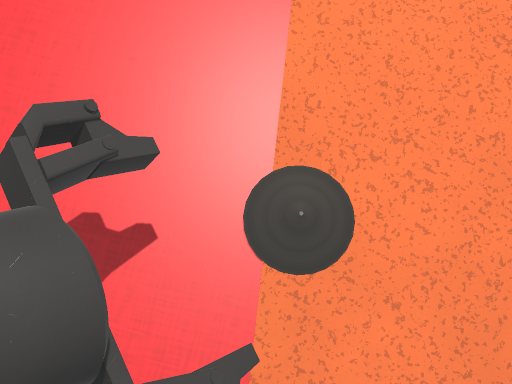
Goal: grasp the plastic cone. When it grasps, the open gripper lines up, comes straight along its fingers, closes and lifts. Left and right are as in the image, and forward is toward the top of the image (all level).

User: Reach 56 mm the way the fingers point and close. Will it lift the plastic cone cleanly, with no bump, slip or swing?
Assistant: No
